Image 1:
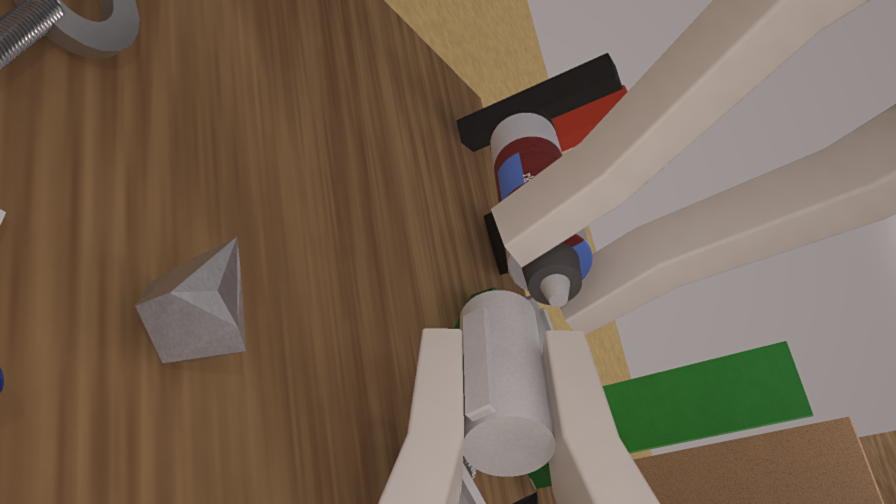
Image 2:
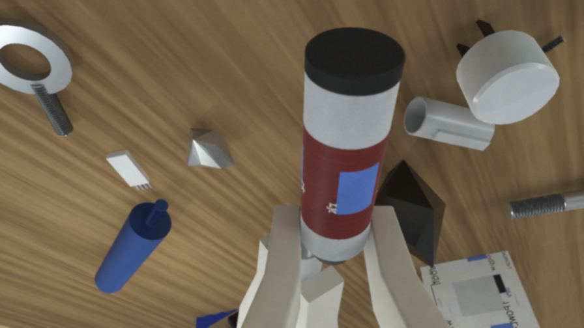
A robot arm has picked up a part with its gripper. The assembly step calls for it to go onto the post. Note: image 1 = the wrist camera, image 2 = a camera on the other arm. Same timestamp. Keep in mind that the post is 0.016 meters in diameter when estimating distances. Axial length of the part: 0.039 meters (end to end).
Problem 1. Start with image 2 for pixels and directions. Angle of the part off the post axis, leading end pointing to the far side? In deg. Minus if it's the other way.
1
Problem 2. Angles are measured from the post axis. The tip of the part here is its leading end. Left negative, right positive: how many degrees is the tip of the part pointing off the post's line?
4°
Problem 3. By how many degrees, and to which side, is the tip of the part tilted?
4° to the right
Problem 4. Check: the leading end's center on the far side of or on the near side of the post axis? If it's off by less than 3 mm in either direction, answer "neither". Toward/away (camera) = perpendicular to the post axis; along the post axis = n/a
Far side
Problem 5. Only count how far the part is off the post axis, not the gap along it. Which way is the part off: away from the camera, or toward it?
away
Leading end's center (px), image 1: (497, 319)
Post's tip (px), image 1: (558, 300)
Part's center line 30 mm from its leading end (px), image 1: (505, 411)
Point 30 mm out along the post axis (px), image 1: (578, 391)
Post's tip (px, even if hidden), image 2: (330, 257)
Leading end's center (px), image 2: (302, 239)
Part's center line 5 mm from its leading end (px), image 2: (301, 247)
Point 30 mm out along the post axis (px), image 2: (325, 297)
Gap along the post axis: 7.3 mm
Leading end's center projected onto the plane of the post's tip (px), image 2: (303, 228)
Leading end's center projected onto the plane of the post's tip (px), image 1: (495, 299)
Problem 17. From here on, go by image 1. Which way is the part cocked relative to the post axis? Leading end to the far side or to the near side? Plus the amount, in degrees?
Far side, 4 degrees
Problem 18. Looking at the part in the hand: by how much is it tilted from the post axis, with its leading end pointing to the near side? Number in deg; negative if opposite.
-4
